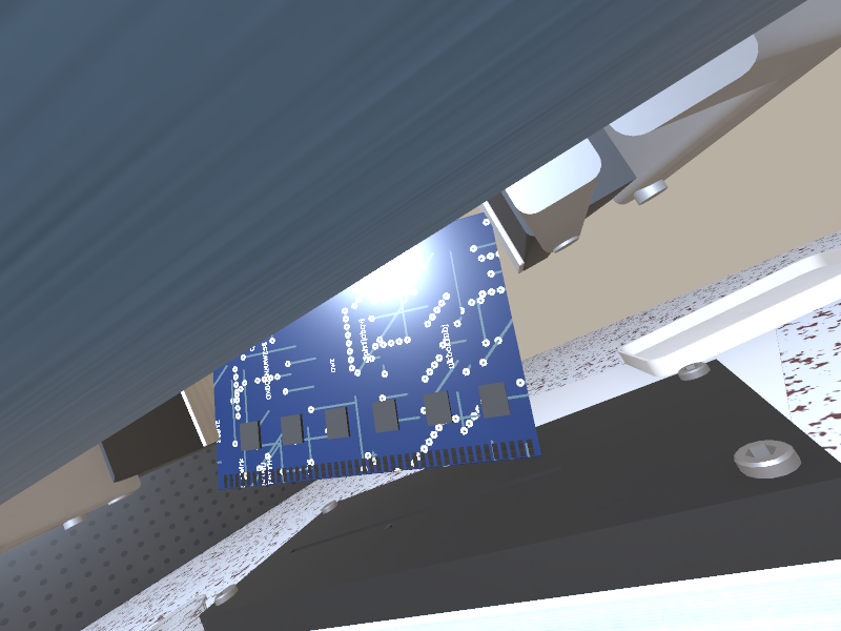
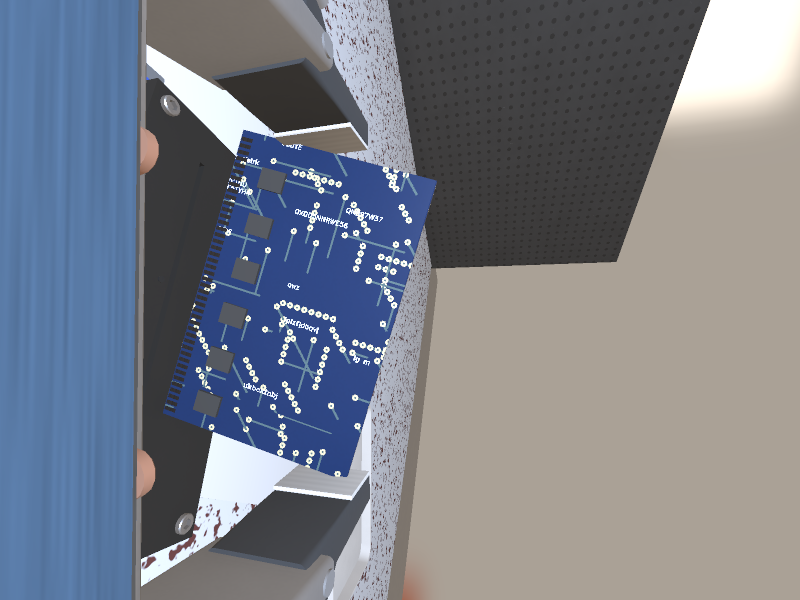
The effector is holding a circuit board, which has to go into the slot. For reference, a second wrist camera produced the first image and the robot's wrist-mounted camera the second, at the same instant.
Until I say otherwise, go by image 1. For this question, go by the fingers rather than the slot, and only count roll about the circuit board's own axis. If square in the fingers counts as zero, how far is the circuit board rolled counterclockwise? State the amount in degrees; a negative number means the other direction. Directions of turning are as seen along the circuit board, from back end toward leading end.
1
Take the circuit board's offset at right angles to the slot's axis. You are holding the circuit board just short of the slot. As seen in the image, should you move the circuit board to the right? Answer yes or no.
Yes
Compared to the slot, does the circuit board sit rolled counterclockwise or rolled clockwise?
Counterclockwise
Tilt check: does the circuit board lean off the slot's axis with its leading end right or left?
Left
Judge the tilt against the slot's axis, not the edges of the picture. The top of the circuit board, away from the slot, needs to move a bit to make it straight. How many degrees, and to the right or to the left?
19° to the left
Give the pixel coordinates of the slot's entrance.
x=396, y=518
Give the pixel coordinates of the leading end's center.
x=361, y=474
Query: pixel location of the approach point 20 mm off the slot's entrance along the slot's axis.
x=361, y=446
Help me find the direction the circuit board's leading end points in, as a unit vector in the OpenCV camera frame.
[0.16, 0.97, -0.19]
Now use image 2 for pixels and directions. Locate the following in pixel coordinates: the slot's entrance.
x=170, y=283
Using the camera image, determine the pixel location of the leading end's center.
x=203, y=273
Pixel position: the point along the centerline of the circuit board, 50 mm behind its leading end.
x=355, y=321
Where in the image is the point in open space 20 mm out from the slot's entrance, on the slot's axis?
x=223, y=281
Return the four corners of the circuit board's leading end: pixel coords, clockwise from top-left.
x=241, y=136, x=243, y=139, x=168, y=404, x=164, y=406
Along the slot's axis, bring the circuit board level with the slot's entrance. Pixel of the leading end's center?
x=167, y=274
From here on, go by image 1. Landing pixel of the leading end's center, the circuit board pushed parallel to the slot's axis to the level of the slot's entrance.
x=386, y=525
